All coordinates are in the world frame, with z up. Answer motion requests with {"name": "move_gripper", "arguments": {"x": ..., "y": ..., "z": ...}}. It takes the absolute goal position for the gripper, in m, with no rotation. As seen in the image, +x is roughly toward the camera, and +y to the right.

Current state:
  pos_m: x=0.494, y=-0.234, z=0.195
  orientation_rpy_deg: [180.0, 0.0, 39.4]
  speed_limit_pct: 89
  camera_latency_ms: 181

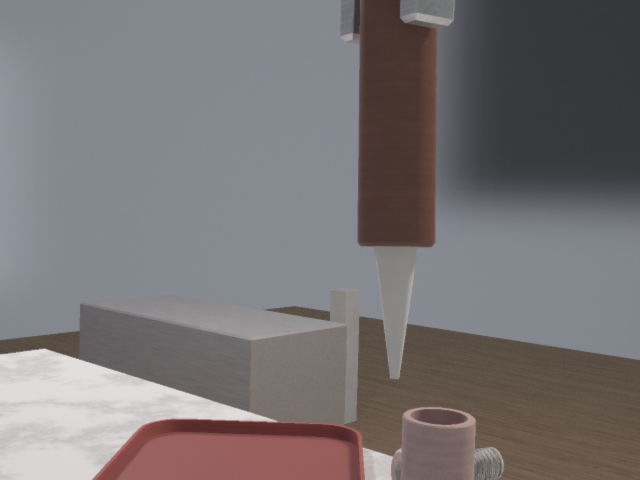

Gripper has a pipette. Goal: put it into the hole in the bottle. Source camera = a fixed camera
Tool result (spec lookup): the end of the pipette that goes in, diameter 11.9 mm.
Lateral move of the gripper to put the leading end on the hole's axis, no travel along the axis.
{"name": "move_gripper", "arguments": {"x": 0.485, "y": -0.222, "z": 0.195}}
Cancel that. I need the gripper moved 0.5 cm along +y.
{"name": "move_gripper", "arguments": {"x": 0.494, "y": -0.229, "z": 0.195}}
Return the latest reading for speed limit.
89%
